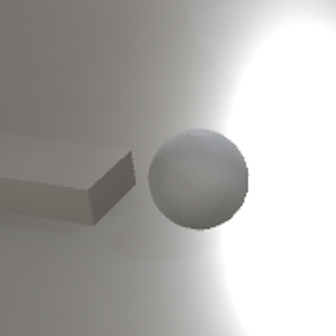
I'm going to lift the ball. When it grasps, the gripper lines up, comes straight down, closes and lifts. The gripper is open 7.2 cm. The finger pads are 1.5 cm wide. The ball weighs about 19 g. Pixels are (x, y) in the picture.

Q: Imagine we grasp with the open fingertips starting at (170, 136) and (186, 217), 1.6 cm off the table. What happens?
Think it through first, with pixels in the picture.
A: Way in: clear.
The fingers overlap it by 2.3 cm from their tips.
Width at the pads: 3.8 cm
Once gripped, the pads press on it head-on.
Weight: about 19 g
Center of mass: (199, 179), 0.8 cm horizontally from the middle of where it's gripped
The pads can hold that.
Answer: It's held firmly, and lifts cleanly.
